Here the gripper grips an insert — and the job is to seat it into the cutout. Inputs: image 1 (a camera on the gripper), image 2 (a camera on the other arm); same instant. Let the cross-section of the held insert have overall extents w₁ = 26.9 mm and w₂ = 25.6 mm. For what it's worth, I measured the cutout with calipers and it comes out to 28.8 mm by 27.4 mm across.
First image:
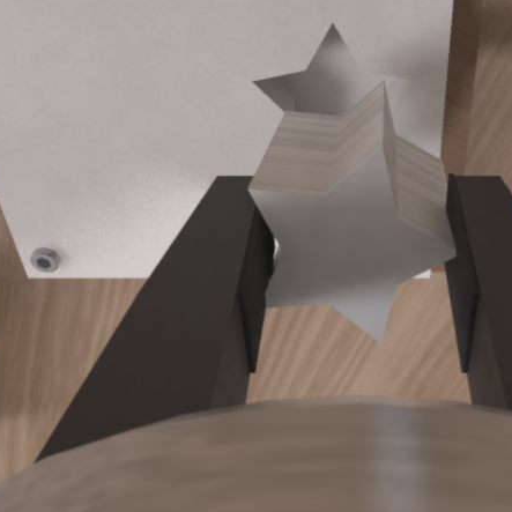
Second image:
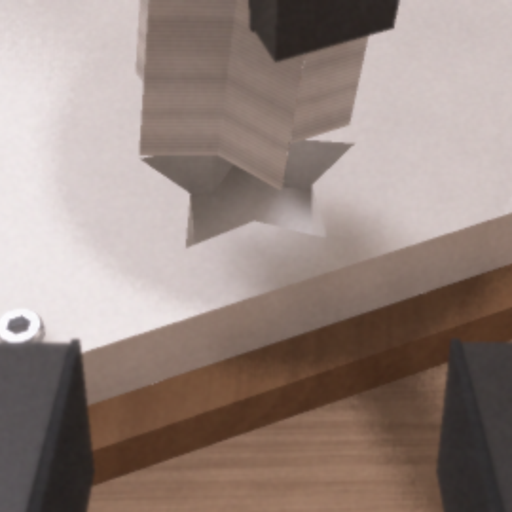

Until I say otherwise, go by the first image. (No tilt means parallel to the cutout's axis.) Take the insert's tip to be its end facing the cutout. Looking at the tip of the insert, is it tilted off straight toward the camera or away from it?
Away
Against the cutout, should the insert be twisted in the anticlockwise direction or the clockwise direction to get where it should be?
anticlockwise
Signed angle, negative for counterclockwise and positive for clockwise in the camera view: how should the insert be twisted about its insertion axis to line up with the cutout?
-17°
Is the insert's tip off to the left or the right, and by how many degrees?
The right, 3°
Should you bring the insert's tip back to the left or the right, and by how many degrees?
The left, 3°
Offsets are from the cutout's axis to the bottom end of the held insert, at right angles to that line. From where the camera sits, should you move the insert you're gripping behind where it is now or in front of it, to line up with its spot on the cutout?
In front
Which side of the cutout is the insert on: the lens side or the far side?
the far side
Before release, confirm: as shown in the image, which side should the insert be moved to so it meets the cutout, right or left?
Left
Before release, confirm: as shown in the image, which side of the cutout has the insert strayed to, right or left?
Right
